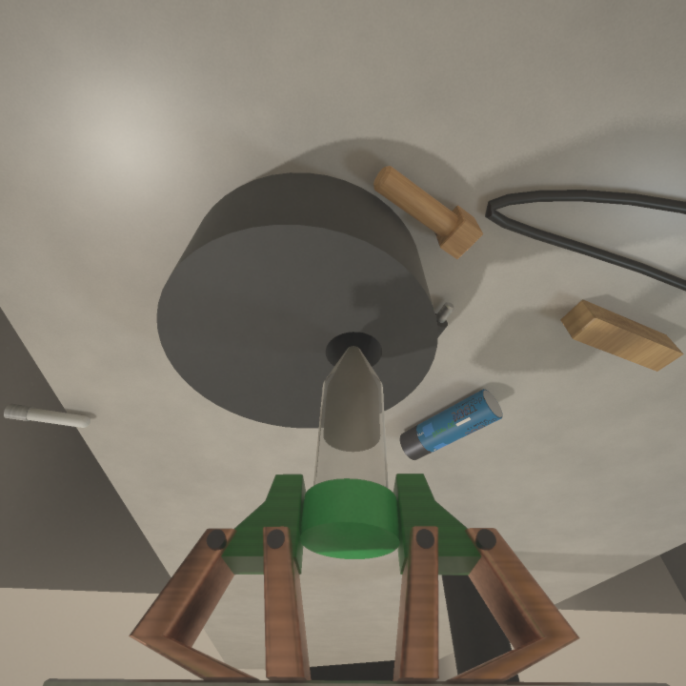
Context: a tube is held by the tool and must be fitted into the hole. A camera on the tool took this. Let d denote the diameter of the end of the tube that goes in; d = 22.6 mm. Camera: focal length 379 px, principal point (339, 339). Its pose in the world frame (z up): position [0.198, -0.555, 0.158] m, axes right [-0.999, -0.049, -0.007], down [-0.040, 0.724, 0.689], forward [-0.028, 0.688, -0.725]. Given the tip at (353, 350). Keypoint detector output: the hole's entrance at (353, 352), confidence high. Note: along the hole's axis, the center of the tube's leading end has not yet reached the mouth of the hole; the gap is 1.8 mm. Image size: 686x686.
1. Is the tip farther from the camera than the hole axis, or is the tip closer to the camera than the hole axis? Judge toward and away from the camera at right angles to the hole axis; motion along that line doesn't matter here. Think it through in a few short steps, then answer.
Tip at (353, 350), hole at (353, 352)
Gap along the axis ≈ 1.8 mm
Pushed straight in, it lands at (353, 347)
Its miss has a component of 4.9 px closer to the camera
Scale that way ≈ 1.67 px/mm
Offset = 4.9 / 1.67 = 2.9 mm
=> closer
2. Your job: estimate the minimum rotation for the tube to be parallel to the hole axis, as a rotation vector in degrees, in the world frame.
[-1, -2, 0]
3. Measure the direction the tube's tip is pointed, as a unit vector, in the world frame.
[-0.04, 0.01, -1.00]
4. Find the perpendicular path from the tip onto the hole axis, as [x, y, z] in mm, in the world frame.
[-0.4, 2.9, 0.0]
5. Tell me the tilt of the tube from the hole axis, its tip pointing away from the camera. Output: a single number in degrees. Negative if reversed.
1
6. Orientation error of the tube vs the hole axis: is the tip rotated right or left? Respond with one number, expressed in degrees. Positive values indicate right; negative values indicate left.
2
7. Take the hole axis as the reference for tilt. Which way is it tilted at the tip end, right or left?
right
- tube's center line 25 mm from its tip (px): (352, 398)
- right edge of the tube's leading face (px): (360, 350)
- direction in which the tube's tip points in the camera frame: [0.04, -0.68, 0.73]
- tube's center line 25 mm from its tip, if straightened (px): (354, 399)
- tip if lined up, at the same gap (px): (353, 355)
